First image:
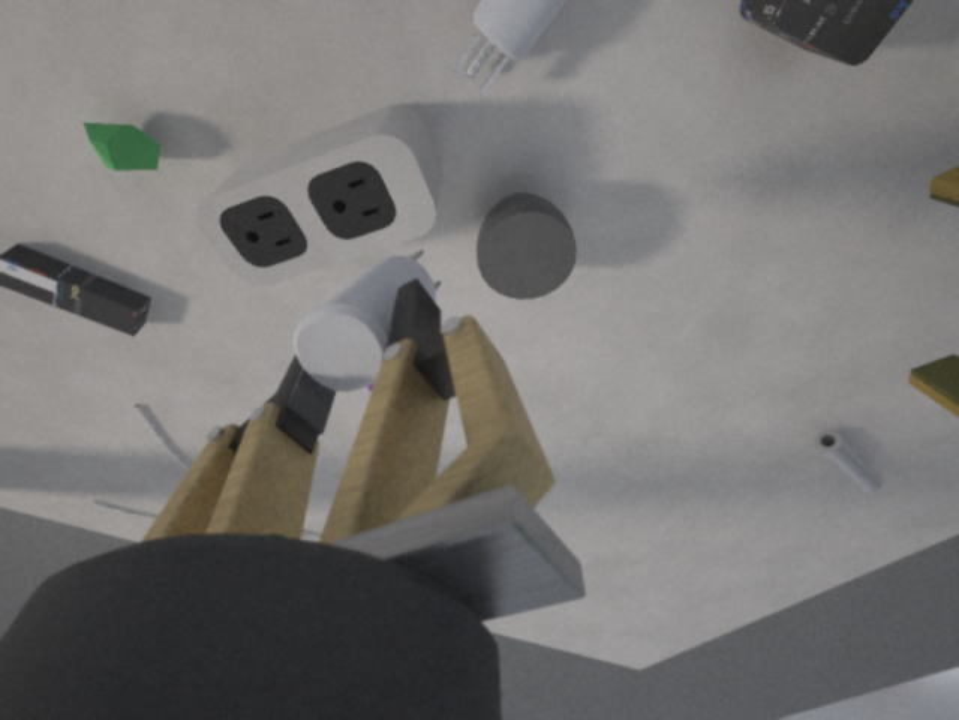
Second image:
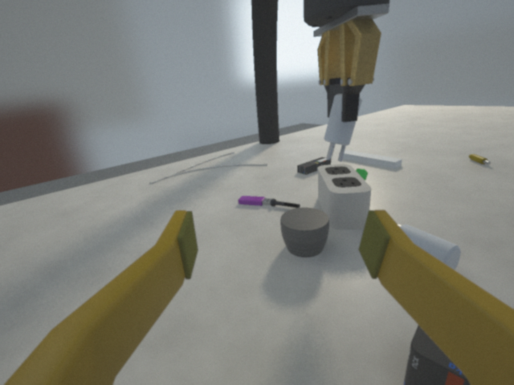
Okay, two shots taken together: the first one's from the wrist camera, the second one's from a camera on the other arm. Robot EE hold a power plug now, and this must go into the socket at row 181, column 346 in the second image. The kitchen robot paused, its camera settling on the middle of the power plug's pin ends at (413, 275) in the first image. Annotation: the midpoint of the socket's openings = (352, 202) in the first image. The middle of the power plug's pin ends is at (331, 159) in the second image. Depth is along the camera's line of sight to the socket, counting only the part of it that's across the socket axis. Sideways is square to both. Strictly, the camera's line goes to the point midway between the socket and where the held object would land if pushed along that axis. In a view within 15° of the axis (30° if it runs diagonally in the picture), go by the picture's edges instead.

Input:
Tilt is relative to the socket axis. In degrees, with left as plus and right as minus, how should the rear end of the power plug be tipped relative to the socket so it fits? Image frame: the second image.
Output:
+14°

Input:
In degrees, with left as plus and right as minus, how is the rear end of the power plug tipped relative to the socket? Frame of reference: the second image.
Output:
-14°

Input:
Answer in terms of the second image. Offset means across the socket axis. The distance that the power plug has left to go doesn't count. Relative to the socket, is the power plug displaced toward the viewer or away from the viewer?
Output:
Toward the viewer

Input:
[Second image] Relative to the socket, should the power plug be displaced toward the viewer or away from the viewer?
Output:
Away from the viewer

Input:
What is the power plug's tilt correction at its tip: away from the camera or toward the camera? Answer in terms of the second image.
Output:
The tip needs 10° away from the camera.

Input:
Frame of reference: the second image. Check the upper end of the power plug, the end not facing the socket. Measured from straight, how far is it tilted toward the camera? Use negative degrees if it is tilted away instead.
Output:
-10°

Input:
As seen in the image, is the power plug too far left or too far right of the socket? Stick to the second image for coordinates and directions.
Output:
Too far left

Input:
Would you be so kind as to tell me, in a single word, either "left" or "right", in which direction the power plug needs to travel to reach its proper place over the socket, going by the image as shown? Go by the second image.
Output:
right

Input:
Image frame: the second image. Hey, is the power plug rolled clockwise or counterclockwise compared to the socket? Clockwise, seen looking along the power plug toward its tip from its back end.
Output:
Counterclockwise
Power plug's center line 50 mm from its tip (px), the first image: (358, 332)
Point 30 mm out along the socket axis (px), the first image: (336, 237)
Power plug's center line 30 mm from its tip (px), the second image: (339, 130)
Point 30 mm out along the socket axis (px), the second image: (347, 156)
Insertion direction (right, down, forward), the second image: [0.09, 0.92, 0.38]
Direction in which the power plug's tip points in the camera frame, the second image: [-0.19, 0.94, 0.28]
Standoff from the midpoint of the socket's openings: 3.45 cm
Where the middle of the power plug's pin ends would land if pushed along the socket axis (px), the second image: (331, 190)
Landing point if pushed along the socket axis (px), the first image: (421, 232)

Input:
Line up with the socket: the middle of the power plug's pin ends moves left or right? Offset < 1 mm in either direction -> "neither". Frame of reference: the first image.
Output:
Left

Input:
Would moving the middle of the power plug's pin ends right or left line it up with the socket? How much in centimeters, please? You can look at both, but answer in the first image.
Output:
Left, 3.01 cm
